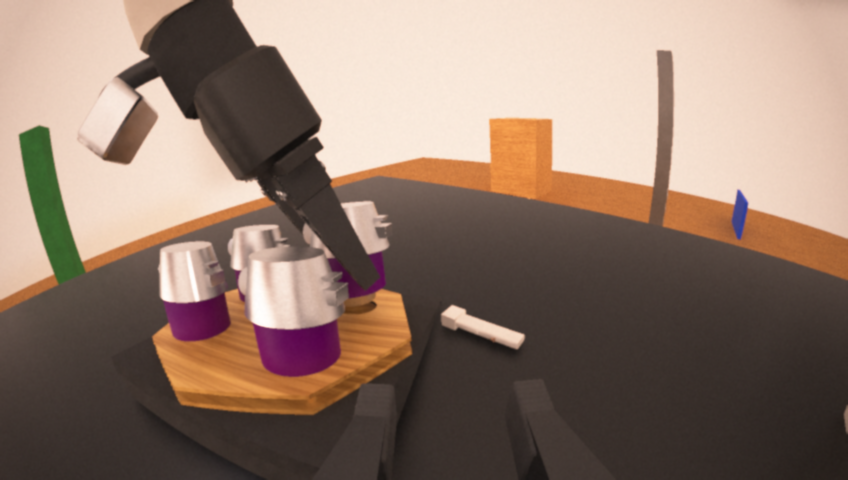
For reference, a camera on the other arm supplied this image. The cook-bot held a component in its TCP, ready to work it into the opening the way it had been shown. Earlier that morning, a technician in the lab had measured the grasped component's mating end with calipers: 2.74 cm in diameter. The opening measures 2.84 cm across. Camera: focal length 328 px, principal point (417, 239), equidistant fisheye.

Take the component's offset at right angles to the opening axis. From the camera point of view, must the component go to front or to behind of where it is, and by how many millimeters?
To behind, 5.2 mm

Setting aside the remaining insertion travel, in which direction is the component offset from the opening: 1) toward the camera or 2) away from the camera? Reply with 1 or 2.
1

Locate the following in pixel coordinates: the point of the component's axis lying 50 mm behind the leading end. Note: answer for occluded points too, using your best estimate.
(345, 223)

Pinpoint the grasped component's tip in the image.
(355, 298)

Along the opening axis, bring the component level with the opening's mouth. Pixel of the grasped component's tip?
(356, 309)

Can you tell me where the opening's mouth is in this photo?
(356, 306)

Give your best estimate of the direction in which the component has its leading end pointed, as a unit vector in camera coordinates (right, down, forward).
[0.09, 0.97, 0.21]

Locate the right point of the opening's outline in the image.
(376, 304)

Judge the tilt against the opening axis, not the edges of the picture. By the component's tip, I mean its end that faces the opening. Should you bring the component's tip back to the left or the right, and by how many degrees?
The left, 3.9°

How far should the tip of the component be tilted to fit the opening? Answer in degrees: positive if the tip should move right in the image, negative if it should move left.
-3.9°

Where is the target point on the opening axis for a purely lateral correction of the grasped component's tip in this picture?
(355, 295)

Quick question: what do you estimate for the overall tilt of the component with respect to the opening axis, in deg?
3.9 deg
